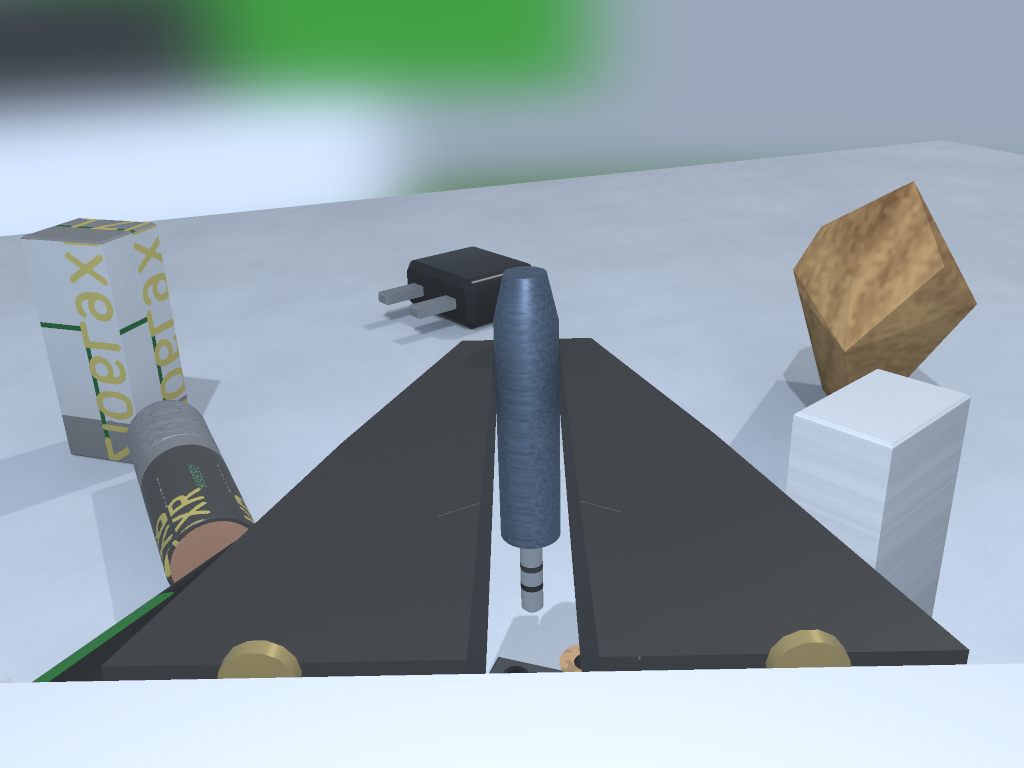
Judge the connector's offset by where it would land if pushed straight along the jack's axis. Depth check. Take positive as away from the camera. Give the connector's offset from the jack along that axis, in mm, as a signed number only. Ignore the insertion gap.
+2.1
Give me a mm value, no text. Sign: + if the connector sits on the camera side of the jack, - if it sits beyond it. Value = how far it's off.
-2.1
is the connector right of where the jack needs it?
no
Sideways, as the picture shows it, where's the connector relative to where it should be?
Too far left
